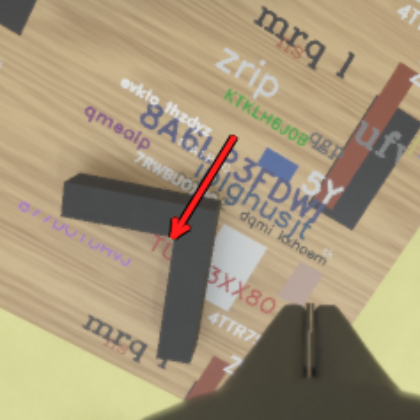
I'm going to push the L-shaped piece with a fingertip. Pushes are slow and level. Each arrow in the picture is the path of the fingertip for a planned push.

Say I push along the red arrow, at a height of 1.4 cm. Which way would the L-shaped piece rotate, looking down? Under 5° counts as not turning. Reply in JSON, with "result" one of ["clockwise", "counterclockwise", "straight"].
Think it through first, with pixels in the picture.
The push goes from [233, 138] to [173, 235].
In the picture, it goes mostly down.
The center of mass is at [164, 250].
The push's line passes through the center of mass.
Pushing down, through the center of mass, slides it with almost no turn.
Answer: {"result": "straight"}
